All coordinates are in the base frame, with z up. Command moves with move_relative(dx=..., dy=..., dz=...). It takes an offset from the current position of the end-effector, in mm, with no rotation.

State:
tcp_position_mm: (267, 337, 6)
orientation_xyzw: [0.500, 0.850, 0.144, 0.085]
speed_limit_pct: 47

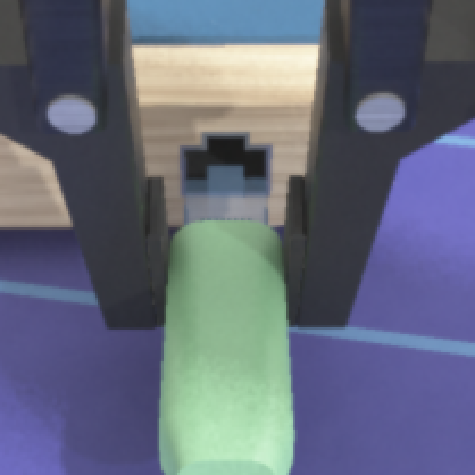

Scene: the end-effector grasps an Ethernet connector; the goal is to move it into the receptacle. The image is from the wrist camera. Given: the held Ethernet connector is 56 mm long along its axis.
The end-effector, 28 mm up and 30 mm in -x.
move_relative(dx=-30, dy=0, dz=28)
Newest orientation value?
[0.500, 0.850, 0.144, 0.085]
